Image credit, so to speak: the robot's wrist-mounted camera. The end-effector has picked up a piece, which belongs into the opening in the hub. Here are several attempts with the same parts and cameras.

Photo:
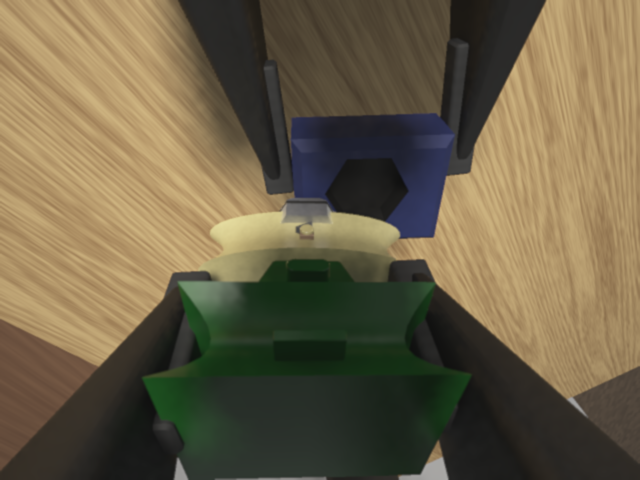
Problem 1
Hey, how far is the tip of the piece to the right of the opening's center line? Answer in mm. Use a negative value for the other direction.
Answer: -14.8

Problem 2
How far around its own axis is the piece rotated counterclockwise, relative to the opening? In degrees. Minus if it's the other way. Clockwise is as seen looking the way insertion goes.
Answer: -3

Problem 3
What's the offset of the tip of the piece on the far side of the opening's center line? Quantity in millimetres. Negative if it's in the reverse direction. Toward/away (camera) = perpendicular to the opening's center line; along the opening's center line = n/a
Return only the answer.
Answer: +3.8

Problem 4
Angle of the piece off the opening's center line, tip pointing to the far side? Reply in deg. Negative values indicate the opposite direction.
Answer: -2

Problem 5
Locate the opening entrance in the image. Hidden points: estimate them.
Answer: [366, 192]

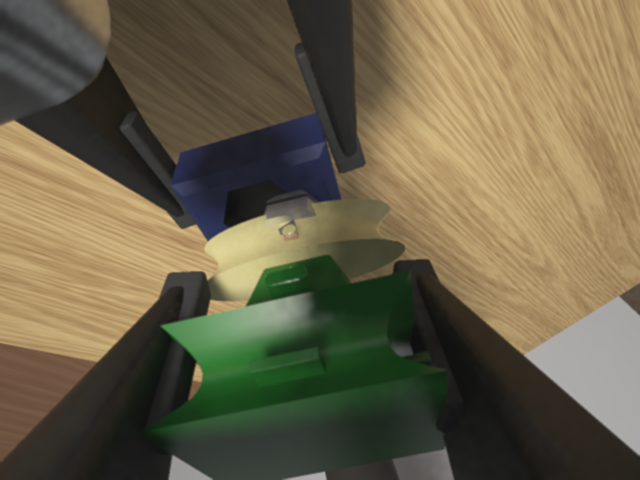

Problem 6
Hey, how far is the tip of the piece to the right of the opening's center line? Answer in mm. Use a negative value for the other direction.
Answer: +7.4

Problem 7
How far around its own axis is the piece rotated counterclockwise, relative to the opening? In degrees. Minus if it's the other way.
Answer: -2

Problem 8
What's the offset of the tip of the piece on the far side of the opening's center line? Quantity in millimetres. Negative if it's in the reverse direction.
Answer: -1.2

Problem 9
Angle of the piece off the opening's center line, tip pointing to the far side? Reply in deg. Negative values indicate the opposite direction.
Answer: 0

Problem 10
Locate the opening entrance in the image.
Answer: [262, 213]

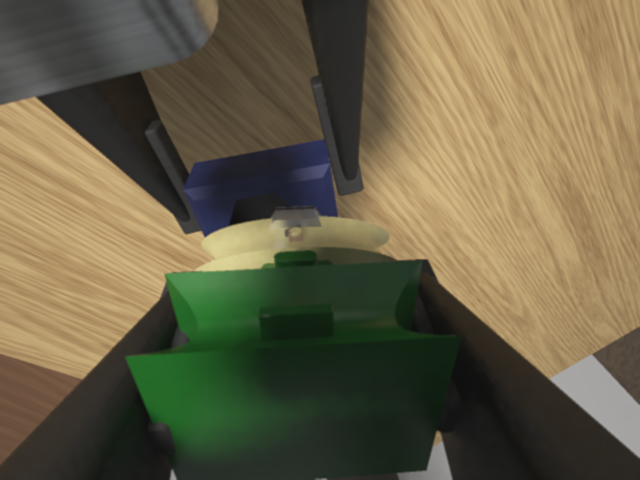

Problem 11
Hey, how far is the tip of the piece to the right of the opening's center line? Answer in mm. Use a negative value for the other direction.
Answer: +7.6

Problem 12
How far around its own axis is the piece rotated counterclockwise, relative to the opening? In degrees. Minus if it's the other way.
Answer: -9

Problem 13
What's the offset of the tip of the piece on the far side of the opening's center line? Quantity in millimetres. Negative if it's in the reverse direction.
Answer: -2.8

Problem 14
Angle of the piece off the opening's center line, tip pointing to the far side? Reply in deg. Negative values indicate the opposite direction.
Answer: +6

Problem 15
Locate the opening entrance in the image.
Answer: [264, 224]

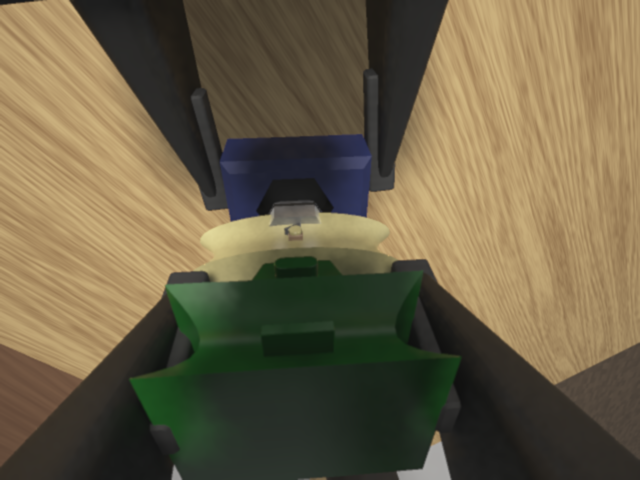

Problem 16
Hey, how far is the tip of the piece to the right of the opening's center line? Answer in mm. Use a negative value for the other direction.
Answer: 0.0

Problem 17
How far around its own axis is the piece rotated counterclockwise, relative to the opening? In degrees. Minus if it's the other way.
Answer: 0

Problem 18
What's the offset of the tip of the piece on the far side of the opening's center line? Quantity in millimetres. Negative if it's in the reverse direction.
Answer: 0.0

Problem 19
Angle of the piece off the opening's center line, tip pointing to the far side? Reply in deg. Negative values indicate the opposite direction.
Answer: 0

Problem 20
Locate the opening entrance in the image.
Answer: [295, 209]

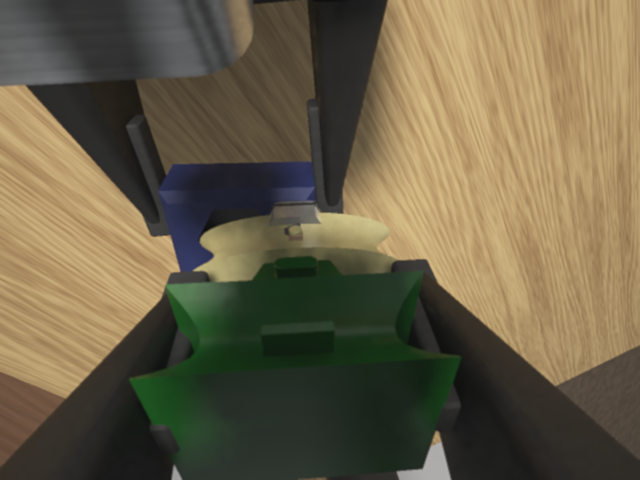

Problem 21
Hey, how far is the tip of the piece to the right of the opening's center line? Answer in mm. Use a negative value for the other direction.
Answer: +13.1

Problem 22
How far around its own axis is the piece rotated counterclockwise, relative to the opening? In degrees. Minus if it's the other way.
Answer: +1

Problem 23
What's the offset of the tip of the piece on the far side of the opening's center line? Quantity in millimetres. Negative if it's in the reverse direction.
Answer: -6.6

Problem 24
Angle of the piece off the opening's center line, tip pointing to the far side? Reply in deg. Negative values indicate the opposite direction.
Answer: 0

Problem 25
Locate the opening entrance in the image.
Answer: [238, 238]
